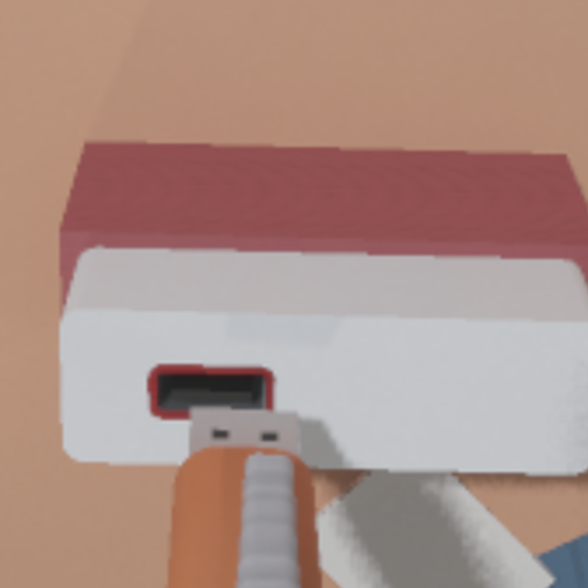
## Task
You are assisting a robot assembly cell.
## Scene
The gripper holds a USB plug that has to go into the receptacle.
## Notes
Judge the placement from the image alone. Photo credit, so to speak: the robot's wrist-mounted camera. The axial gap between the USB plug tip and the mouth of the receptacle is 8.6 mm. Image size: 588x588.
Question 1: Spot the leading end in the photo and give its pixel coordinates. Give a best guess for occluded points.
(243, 425)
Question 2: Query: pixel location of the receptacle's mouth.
(211, 392)
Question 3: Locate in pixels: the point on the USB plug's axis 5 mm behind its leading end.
(243, 449)
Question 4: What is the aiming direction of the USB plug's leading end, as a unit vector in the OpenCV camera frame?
[-0.02, -0.39, 0.92]
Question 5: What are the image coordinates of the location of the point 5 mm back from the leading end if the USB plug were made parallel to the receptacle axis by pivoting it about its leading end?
(242, 449)
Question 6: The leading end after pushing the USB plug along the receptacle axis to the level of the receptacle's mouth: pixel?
(245, 386)
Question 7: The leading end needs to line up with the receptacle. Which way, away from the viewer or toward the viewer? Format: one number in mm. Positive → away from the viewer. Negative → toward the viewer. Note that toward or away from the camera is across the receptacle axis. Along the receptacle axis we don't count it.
+1.1
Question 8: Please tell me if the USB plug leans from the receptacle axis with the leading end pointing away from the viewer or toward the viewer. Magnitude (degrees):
0°
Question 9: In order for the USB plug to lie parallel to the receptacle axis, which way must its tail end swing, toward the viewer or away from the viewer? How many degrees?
0°
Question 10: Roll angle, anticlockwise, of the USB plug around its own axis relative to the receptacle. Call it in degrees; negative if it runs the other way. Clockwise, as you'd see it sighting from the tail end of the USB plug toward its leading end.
-2
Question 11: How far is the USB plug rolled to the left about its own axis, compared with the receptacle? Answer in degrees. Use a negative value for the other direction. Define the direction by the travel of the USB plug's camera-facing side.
-2
